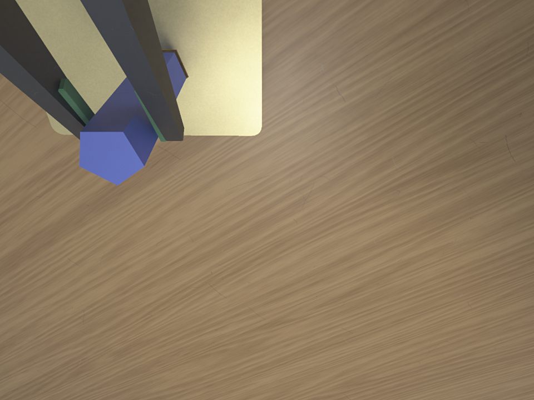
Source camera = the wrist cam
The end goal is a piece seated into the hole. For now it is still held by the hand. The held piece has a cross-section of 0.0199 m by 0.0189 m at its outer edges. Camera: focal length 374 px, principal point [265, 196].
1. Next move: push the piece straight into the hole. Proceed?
Yes. It's lined up and straight, so guide it straight in.
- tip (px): [163, 71]
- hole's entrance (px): [165, 69]
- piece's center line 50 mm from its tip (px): [133, 119]
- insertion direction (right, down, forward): [0.00, -0.60, 0.80]
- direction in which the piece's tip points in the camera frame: [0.00, -0.61, 0.79]
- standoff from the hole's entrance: 0.25 cm
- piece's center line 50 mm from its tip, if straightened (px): [133, 118]
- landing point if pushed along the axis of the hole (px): [165, 69]
